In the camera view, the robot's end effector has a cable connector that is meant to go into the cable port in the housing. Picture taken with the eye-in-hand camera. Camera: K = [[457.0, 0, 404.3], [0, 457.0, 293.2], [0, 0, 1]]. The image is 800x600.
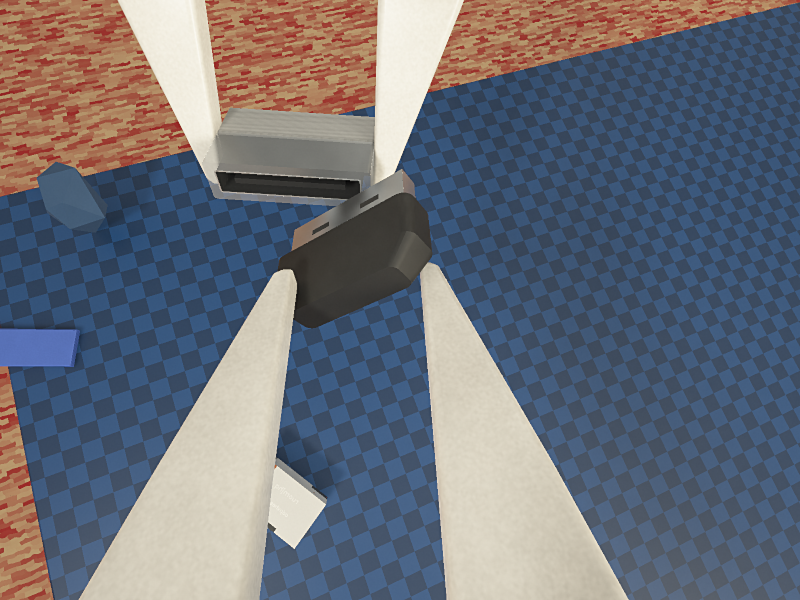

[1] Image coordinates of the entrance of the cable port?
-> [289, 186]
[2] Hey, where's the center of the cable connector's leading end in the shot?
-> [351, 207]
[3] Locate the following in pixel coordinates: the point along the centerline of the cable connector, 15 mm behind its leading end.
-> [349, 250]
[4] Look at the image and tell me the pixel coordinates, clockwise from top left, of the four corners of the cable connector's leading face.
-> [294, 229], [401, 168], [414, 182], [308, 240]
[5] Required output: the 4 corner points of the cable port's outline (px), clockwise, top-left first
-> [215, 171], [359, 180], [360, 200], [222, 191]
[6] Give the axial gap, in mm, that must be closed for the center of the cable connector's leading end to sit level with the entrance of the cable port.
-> 1.5 mm
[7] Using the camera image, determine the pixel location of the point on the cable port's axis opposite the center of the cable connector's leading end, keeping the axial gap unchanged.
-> [288, 190]
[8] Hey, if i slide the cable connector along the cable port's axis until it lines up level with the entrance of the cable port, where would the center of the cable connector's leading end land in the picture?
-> [352, 203]
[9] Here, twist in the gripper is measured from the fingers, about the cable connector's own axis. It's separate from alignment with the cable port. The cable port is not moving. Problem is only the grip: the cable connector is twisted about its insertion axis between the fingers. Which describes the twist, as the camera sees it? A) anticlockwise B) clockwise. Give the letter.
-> A
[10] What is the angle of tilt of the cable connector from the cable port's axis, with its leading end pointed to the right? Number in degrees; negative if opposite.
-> -4.7
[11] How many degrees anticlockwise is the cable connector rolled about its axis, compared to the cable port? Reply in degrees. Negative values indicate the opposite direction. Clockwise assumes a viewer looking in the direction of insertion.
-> 35.9
